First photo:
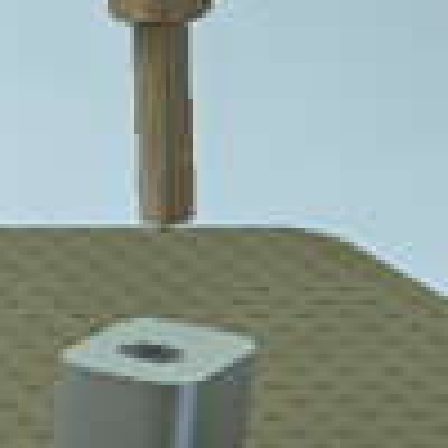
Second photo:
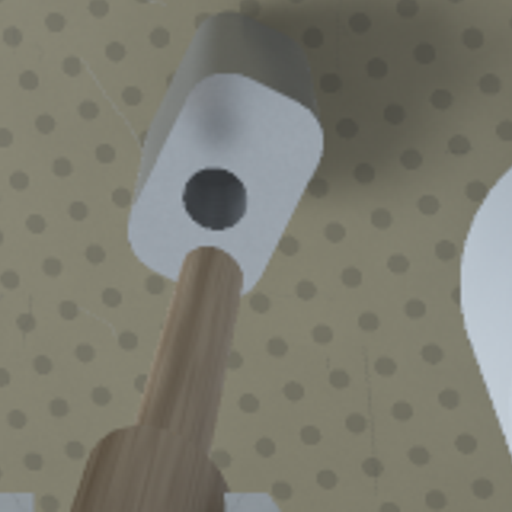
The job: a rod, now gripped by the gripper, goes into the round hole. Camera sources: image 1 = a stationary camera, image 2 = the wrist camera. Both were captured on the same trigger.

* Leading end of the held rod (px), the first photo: [166, 216]
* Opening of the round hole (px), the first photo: [152, 352]
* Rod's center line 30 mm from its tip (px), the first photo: [159, 5]
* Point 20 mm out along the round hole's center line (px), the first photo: [167, 212]
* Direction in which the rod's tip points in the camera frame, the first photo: [0.09, 0.94, 0.32]
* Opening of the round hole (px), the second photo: [215, 199]
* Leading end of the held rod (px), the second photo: [212, 275]
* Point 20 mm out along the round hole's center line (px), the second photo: [211, 290]
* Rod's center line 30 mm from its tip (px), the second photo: [156, 502]
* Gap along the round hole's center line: 19 mm
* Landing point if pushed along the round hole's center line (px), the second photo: [215, 190]
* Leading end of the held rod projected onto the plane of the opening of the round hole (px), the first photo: [151, 350]
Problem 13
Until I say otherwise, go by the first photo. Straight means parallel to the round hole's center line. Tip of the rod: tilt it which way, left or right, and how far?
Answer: 8° to the left
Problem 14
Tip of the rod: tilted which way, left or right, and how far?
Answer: 8° to the right
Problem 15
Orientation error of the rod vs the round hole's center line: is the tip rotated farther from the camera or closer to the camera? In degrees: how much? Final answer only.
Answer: Farther, 5°
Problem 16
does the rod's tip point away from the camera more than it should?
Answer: yes
